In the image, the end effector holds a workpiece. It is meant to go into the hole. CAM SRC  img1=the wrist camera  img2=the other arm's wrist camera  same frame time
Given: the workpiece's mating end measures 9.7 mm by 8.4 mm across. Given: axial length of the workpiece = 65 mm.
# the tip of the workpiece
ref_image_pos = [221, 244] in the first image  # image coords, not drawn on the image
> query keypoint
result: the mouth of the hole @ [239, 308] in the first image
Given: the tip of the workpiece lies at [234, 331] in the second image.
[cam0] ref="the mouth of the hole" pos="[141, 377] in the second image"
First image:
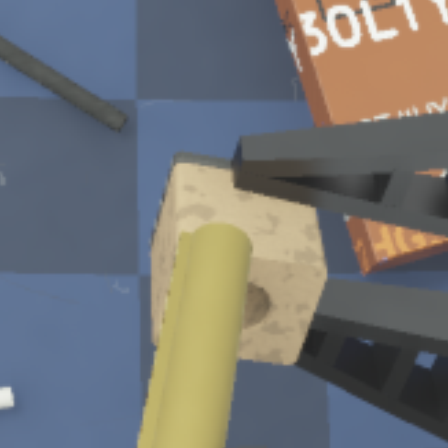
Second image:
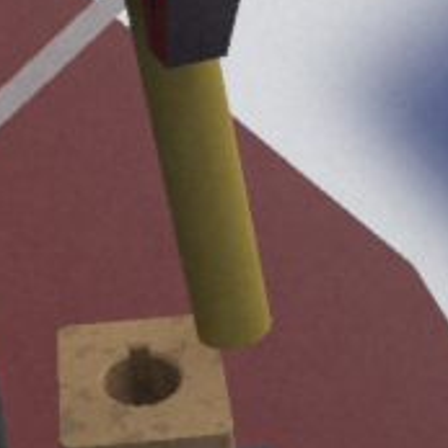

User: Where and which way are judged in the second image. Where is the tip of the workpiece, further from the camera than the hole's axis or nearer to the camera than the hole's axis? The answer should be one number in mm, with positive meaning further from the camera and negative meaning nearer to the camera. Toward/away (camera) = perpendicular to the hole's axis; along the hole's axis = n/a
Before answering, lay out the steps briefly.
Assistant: The second image: tip at [234, 331], hole at [141, 377]
The first image: tip at [221, 244], hole at [239, 308]
Let g be the gap along the axis, d the offset away from the second image's camera, and s the offset to the right in the second image
s ≈ 10.6 mm
In the second image it looks 4.1 mm out along the axis: 0.75 g + 0.66 d - 0.03 s = 4.1
In the first image it looks -1.5 mm across the axis (right is positive): -0.93 d + 0.36 s = -1.5
Solving: g = 0.9 mm, d = 5.7 mm
Final answer: 5.7
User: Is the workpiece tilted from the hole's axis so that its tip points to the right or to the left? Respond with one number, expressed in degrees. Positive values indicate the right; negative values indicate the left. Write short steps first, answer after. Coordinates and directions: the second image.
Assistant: Tip at [234, 331]
30 mm back along its center line: [184, 90]
If it were straight, that would be at [222, 102]
The difference has a component of 35.6 px to the left
At about 9.81 px/mm, that's 35.6 / 9.81 = 3.6 mm
Its tail end leans asin(3.6 / 30) = 7° that way, so its tip points to the right
Final answer: 7
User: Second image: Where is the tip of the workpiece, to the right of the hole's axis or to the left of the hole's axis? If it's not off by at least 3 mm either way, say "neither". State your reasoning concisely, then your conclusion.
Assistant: Tip at [234, 331], hole at [141, 377]
Gap along the axis ≈ 0.9 mm
Pushed straight in, it lands at [235, 337]
Its miss has a component of 96.5 px to the right
Scale that way ≈ 9.08 px/mm
Offset = 96.5 / 9.08 = 10.6 mm
Final answer: Right
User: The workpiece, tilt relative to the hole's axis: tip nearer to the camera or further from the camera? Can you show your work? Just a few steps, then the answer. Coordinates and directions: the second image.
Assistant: If it were straight, the workpiece would be seen about 51° from end-on
It's seen about 58° from end-on
Its tail end leans 58 - 51 = 7° further from the camera, so its tip points nearer to the camera
Final answer: Nearer
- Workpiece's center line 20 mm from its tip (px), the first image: [202, 354]
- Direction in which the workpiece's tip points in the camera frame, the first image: [0.13, -0.45, 0.88]
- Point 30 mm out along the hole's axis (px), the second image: [118, 147]
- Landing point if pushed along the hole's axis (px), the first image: [220, 240]
